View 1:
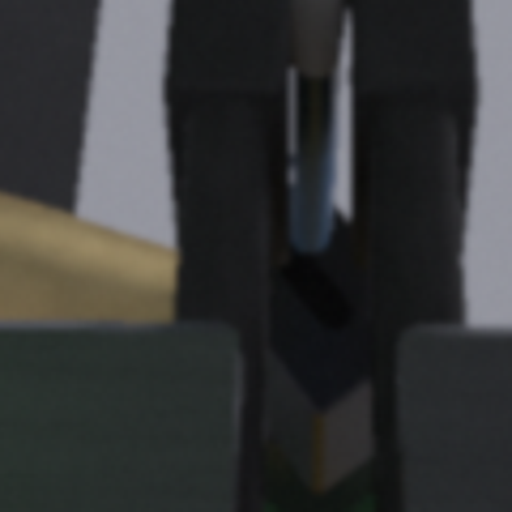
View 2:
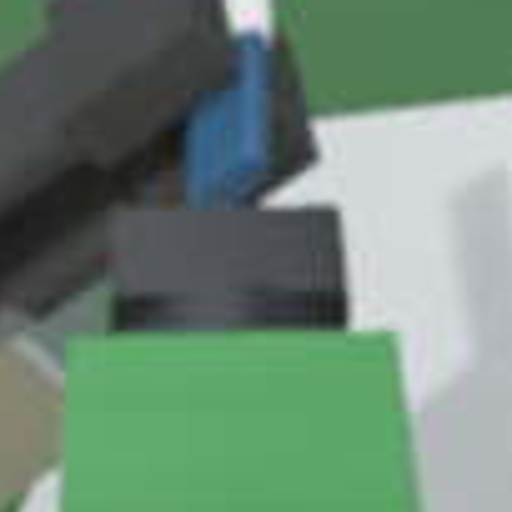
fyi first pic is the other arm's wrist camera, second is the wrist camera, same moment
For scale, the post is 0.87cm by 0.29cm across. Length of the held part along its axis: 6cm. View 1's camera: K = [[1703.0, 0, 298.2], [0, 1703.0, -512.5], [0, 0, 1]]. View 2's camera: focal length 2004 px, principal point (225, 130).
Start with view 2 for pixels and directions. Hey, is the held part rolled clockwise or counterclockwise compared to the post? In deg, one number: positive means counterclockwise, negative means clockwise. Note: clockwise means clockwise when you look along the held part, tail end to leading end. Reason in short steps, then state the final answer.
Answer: Across its leading end, its midline runs from (115, 265) to (339, 261)
Matched to the post, that would run from (149, 323) to (310, 201)
So it's rolled about 44° clockwise
Answer: -44
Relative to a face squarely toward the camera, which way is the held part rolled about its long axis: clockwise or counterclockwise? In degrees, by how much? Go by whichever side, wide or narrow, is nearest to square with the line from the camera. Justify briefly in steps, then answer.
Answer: Across its leading end, its midline runs from (115, 265) to (339, 261)
Square to the camera, that would run from (115, 267) to (339, 259)
So it's rolled about 1° clockwise
Answer: clockwise, 1°
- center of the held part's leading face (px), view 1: (313, 285)
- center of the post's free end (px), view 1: (314, 205)
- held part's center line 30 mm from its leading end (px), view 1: (308, 487)
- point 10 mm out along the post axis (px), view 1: (312, 286)
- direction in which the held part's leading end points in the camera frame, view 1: [0.01, -0.86, -0.51]
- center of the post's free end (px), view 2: (228, 188)
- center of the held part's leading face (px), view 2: (227, 263)
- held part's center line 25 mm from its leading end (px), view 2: (235, 485)
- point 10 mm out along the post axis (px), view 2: (228, 265)
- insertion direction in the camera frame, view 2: [0.00, -0.61, 0.79]
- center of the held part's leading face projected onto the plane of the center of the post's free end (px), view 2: (227, 188)
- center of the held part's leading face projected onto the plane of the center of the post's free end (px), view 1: (315, 206)
